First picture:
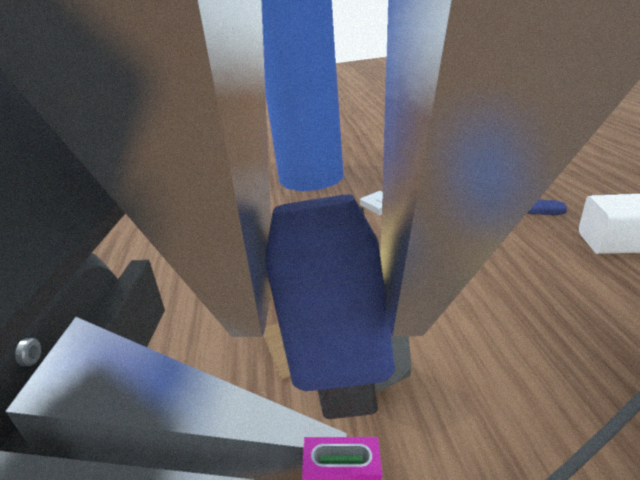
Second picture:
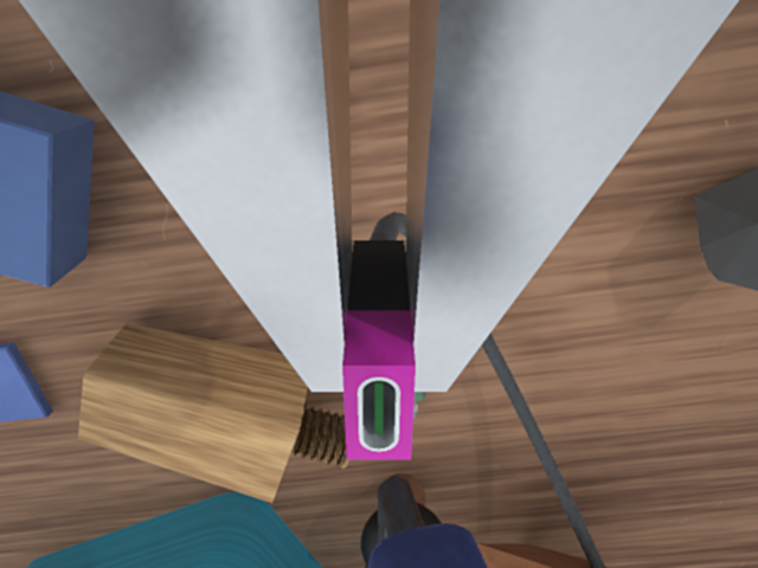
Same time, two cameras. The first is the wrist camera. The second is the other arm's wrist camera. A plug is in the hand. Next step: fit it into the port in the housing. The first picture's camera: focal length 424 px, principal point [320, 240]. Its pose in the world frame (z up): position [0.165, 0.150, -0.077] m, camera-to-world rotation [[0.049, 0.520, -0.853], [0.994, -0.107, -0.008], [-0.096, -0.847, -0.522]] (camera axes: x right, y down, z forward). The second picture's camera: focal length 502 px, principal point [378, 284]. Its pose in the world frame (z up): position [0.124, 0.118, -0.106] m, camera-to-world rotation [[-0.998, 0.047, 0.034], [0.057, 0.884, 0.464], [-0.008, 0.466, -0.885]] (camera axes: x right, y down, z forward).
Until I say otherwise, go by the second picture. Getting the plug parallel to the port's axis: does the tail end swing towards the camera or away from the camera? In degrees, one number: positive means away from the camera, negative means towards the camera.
9

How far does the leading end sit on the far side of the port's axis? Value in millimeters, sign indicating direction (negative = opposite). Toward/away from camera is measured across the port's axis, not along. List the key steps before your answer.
The second picture: leading end at [393, 515], port at [379, 416]
The first picture: leading end at [350, 412], port at [341, 455]
Let g be the gap along the axis, d the offset away from the second picture's camera, and s the offset to the right in the second picture
s ≈ 1.1 mm
In the second picture it looks 7.4 mm out along the axis: 0.73 g + 0.68 d - 0.01 s = 7.4
In the first picture it looks 1.2 mm across the axis (right is positive): 1.0 d - 0.07 s = 1.2
Solving: g = 9.0 mm, d = 1.3 mm
Answer: 1.3

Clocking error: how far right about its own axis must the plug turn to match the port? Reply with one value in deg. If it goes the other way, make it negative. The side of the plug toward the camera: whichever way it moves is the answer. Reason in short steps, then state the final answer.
Across its leading end, its midline runs from [377, 518] to [409, 512]
Matched to the port, that would run from [377, 518] to [409, 512]
So it's rolled about 0°
Answer: 0

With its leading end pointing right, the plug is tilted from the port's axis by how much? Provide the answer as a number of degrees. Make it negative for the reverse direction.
-12
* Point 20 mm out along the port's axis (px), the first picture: [343, 365]
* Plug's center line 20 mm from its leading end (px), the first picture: [328, 291]
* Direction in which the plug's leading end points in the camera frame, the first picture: [0.17, 0.93, 0.32]
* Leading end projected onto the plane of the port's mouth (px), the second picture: [391, 425]
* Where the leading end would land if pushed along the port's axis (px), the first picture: [349, 448]
